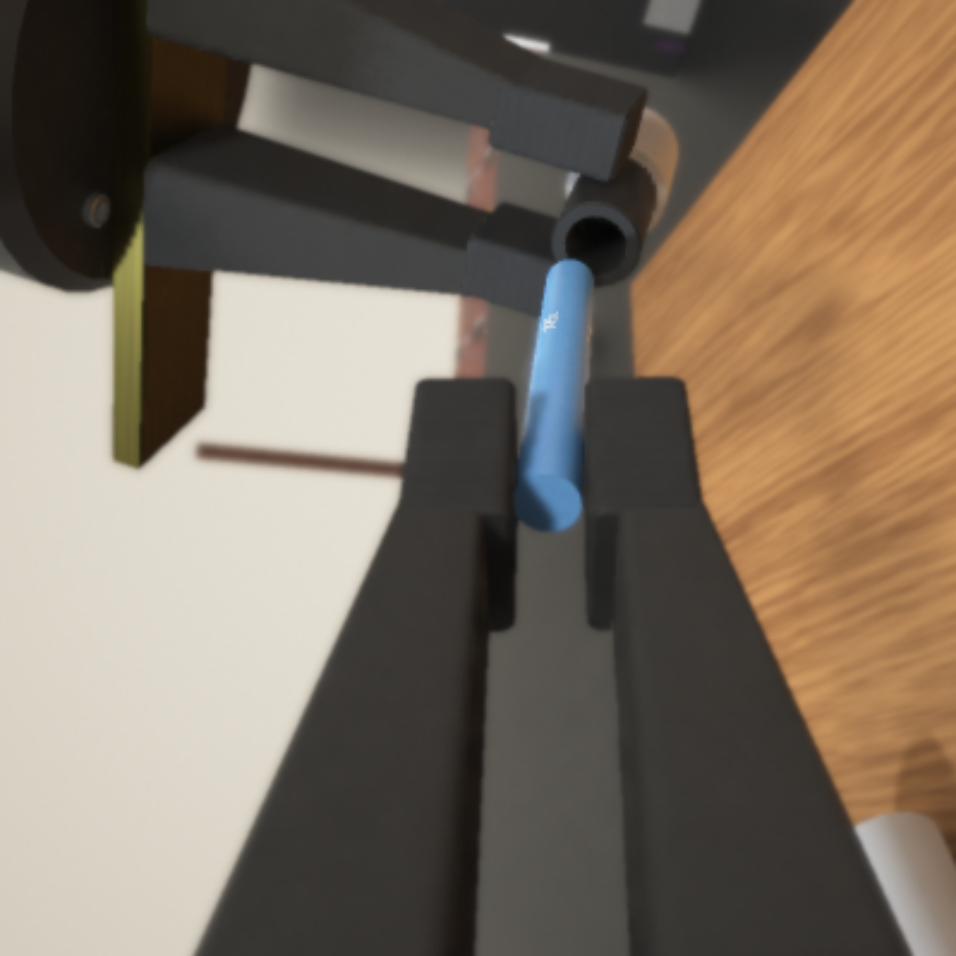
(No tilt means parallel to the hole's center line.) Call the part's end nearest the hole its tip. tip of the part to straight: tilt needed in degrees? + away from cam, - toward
-4°

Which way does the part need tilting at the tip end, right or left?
Right

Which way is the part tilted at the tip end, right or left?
Left

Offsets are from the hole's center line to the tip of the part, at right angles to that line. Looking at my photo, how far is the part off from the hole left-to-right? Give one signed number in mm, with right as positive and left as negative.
-1.4 mm

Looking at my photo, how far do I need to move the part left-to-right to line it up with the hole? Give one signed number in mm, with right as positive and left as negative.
+1.4 mm

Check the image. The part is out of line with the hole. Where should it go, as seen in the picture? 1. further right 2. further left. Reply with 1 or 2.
1

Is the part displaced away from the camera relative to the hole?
Yes

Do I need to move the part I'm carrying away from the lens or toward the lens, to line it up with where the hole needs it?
I need to move it toward the lens.
